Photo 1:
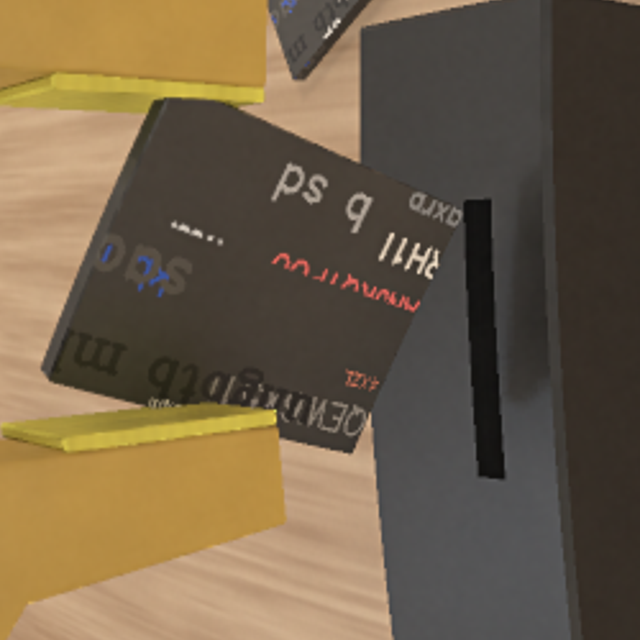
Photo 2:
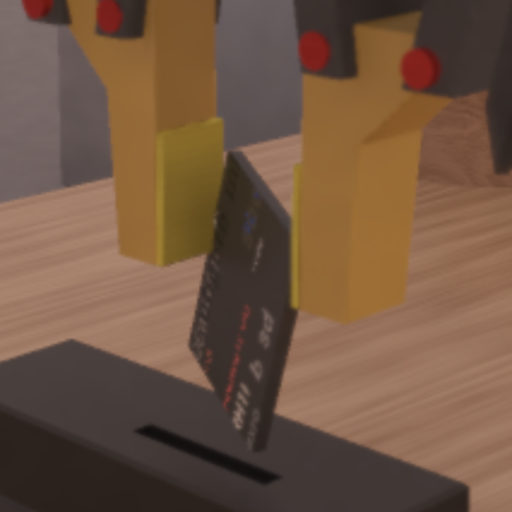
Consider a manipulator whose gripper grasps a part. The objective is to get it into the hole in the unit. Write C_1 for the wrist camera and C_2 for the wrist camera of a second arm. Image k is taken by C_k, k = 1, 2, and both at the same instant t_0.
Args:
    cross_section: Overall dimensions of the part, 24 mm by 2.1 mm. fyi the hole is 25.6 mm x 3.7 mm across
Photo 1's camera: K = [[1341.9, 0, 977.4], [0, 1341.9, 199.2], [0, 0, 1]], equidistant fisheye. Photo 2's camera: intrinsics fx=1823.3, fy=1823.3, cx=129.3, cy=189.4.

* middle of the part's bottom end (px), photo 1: [400, 330]
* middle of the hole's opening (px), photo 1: [482, 340]
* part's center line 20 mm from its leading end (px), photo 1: [225, 271]
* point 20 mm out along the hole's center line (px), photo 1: [309, 358]
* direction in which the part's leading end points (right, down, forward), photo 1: [0.37, 0.29, 0.88]
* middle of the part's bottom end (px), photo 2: [225, 397]
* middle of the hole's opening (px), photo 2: [205, 453]
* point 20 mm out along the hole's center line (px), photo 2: [205, 315]
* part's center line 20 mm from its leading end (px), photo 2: [251, 274]
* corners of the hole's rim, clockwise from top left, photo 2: [131, 431], [150, 423], [284, 477], [264, 485]
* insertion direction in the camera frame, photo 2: [0.01, 0.96, 0.26]
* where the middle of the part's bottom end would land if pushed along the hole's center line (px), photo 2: [224, 451]
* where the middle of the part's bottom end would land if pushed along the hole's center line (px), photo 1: [464, 324]
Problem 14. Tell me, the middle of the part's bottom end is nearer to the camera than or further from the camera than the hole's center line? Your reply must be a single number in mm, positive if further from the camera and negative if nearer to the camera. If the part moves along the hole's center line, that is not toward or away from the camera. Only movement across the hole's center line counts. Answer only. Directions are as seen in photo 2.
1
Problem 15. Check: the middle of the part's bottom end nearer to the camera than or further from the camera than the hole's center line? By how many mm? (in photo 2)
further, 1 mm
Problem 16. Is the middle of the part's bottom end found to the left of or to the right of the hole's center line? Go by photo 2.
right
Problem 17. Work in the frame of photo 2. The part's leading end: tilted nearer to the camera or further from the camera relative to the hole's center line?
further
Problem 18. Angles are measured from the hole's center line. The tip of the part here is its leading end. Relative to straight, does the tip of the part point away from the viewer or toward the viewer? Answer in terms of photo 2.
away
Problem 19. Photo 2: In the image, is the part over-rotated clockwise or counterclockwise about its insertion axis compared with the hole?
clockwise
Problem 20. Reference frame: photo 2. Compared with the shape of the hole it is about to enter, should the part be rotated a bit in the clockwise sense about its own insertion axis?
No
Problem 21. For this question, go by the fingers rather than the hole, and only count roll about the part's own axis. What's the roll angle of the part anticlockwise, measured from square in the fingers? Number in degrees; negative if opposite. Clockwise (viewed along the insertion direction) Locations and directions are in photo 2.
-24
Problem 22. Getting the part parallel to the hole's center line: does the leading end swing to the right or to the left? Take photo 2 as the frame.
right
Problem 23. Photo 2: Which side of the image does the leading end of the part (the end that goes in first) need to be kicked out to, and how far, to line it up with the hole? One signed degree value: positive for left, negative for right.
-10°
